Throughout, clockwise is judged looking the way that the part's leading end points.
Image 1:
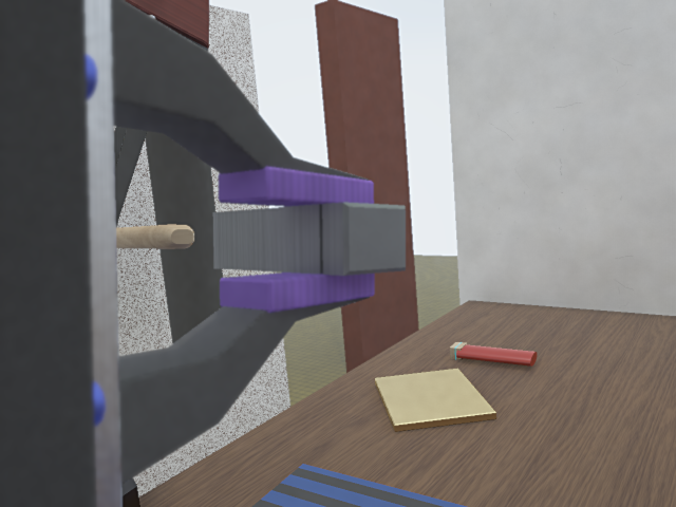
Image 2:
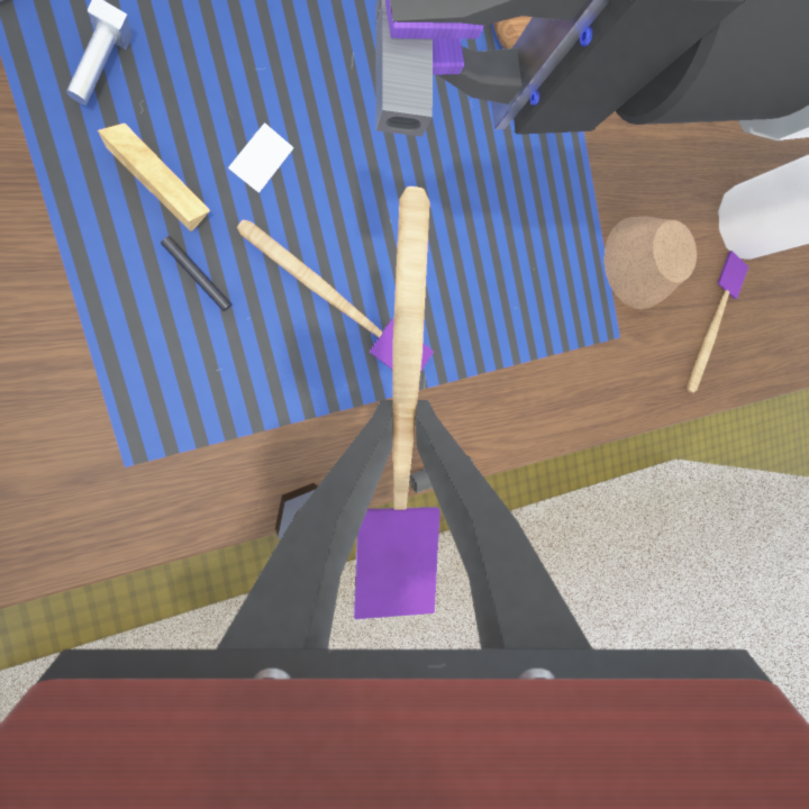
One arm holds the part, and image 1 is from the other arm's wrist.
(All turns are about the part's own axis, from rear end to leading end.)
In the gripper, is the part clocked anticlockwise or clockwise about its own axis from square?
Clockwise
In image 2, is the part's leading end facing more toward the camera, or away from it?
Away
